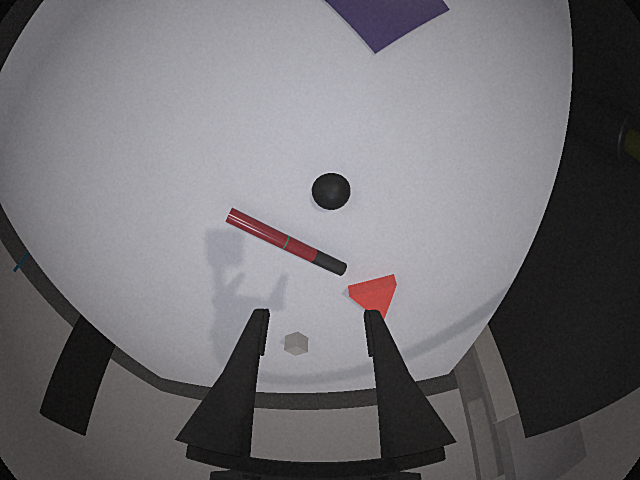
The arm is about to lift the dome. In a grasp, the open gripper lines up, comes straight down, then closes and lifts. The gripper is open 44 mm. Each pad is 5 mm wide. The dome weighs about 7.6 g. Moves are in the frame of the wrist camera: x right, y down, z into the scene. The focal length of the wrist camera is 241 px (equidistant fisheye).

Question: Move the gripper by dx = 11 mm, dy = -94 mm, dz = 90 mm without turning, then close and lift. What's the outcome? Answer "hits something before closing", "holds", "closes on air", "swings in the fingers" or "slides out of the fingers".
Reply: closes on air

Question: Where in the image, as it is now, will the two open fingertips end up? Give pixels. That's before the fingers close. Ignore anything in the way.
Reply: (305, 168) and (357, 169)

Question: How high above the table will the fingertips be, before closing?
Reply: 9 mm
